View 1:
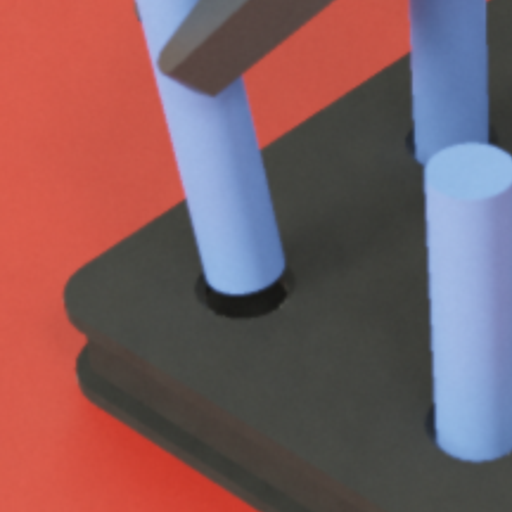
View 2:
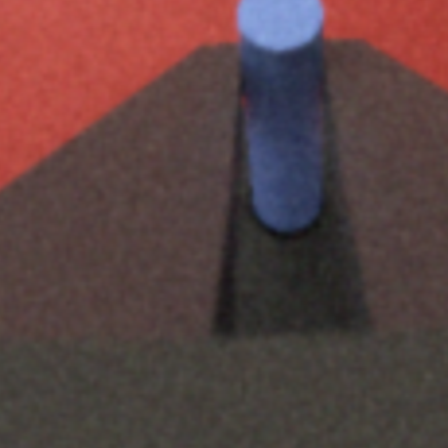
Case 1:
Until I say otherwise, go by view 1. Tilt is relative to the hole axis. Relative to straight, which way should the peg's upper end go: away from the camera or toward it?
Its upper end should go toward the camera.

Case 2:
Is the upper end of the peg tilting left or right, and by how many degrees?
Left, 6 degrees

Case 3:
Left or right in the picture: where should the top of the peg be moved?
Right

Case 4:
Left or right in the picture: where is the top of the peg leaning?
Left
